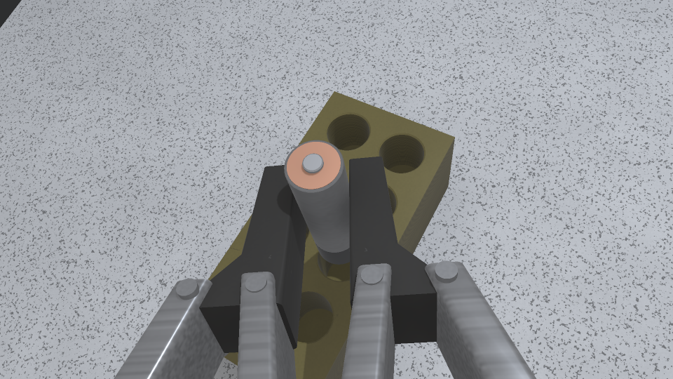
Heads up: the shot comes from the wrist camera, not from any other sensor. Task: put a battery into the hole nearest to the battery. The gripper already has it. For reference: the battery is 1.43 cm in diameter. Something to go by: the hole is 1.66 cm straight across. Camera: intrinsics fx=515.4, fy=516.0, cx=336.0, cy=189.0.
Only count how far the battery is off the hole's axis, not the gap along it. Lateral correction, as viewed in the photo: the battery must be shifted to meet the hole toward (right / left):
Left
